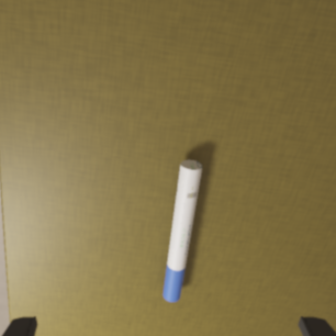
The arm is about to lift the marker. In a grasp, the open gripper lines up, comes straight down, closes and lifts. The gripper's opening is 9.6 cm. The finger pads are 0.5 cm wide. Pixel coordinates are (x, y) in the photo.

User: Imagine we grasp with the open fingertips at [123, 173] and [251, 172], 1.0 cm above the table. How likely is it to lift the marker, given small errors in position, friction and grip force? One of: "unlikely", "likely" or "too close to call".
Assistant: too close to call
